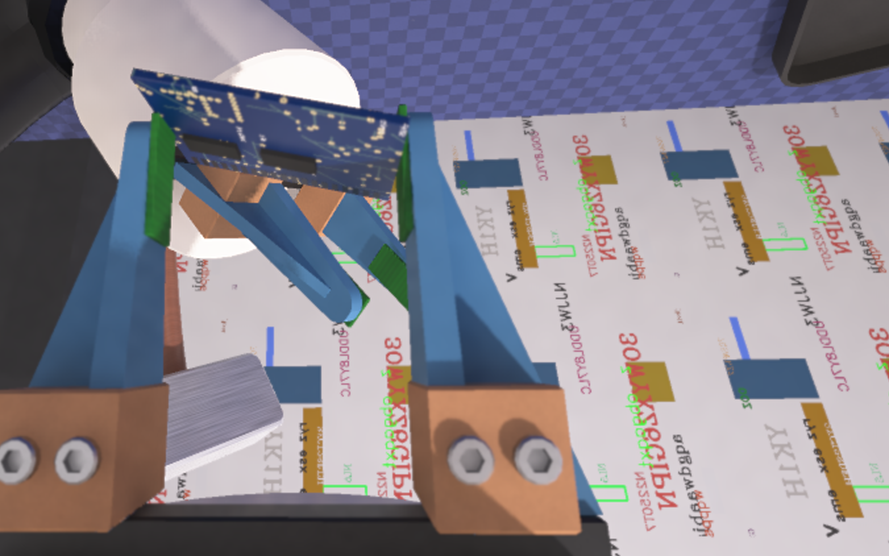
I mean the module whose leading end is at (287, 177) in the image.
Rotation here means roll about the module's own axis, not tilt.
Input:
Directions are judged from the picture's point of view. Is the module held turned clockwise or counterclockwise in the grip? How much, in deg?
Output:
13 deg clockwise

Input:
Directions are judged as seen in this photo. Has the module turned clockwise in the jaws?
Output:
yes

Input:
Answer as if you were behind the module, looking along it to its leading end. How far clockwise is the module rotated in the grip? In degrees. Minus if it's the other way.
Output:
+13

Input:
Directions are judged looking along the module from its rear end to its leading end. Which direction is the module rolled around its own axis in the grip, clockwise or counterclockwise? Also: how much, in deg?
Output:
13 deg clockwise
